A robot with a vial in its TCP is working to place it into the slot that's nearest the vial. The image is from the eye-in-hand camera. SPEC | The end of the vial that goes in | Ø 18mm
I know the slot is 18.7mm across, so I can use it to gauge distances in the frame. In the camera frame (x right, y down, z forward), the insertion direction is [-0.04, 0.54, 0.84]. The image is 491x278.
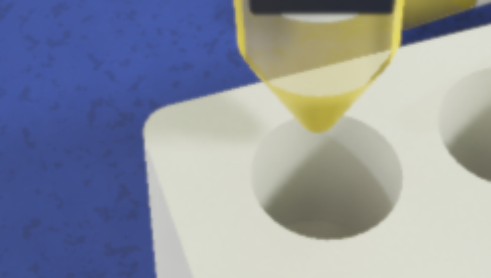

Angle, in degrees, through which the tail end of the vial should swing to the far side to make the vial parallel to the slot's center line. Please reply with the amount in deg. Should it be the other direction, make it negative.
0

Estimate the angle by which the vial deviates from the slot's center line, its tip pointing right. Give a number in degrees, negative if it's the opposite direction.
2

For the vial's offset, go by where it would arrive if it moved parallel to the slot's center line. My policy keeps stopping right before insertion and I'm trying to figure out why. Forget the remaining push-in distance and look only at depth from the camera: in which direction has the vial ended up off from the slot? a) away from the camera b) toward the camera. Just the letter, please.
a

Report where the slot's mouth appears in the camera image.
[326, 174]

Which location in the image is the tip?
[317, 117]

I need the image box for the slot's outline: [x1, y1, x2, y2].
[250, 113, 402, 239]

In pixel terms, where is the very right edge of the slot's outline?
[402, 181]

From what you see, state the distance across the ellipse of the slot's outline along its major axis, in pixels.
153

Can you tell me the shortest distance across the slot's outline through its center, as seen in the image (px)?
126

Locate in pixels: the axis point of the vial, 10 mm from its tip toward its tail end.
[318, 65]

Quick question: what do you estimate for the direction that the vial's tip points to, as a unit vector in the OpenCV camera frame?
[0.00, 0.53, 0.85]

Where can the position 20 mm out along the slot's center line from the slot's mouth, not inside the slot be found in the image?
[336, 73]

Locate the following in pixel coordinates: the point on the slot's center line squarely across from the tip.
[330, 138]

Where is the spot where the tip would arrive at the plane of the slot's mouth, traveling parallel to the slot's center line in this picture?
[314, 153]
